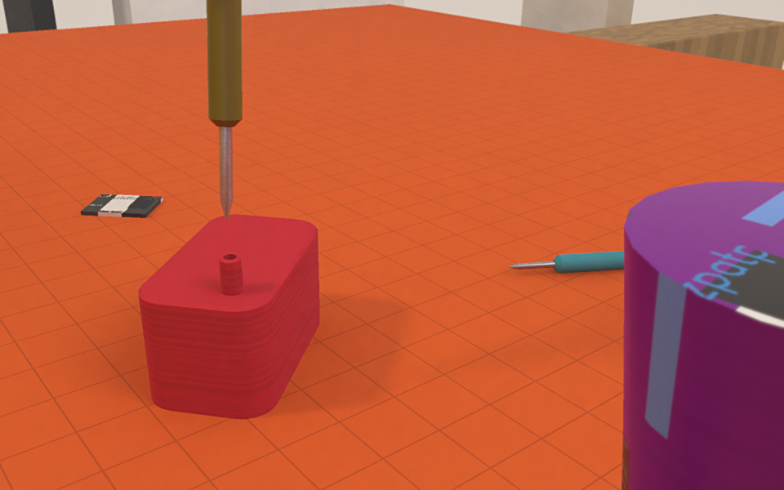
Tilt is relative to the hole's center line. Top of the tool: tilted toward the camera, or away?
Away

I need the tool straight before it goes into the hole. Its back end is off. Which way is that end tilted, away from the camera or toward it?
Away from the camera.

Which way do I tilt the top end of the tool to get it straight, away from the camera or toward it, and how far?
Toward the camera, 9 degrees

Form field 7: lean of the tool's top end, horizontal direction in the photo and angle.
Right, 3°

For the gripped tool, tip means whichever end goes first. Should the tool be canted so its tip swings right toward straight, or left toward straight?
Right

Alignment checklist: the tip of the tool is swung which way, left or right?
left
